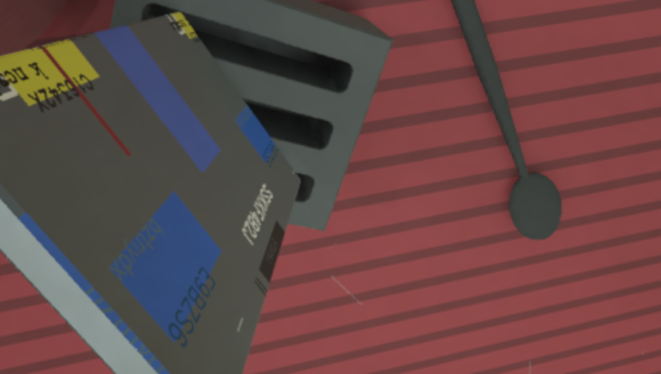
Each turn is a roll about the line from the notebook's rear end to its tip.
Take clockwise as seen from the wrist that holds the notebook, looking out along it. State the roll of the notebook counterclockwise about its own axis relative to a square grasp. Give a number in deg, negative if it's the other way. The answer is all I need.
-3
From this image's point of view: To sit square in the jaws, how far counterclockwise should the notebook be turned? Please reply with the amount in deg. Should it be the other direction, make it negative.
3
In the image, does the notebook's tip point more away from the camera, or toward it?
Away
